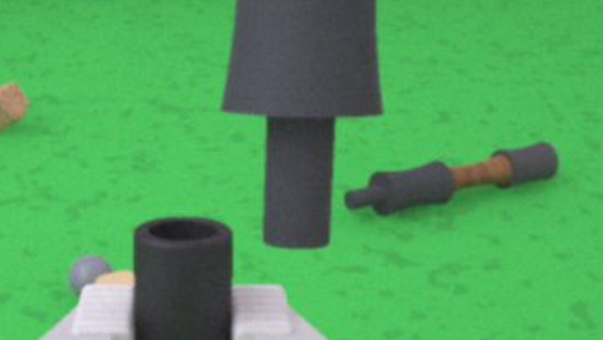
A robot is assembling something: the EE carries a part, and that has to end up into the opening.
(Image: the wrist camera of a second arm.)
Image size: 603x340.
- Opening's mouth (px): (183, 229)
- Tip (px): (295, 243)
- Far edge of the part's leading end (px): (294, 237)
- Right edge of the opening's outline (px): (217, 230)
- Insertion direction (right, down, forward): [0.00, 0.94, 0.34]
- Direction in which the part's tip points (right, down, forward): [-0.02, 0.98, 0.21]
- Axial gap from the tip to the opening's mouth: 0.21 cm
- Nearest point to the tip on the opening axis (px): (183, 212)
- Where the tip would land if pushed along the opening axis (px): (295, 261)
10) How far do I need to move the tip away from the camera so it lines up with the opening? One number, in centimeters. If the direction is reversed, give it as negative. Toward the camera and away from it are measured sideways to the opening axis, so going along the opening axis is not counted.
+1.11
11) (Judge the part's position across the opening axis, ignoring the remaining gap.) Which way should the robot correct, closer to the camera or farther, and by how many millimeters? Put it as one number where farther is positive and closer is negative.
+11.1 mm
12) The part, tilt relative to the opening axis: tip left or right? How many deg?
Left, 1°
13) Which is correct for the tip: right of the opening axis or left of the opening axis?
Right
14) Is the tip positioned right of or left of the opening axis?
Right
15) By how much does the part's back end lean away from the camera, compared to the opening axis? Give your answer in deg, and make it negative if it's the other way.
+8
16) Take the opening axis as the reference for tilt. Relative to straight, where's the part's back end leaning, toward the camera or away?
It's leaning away from the camera.
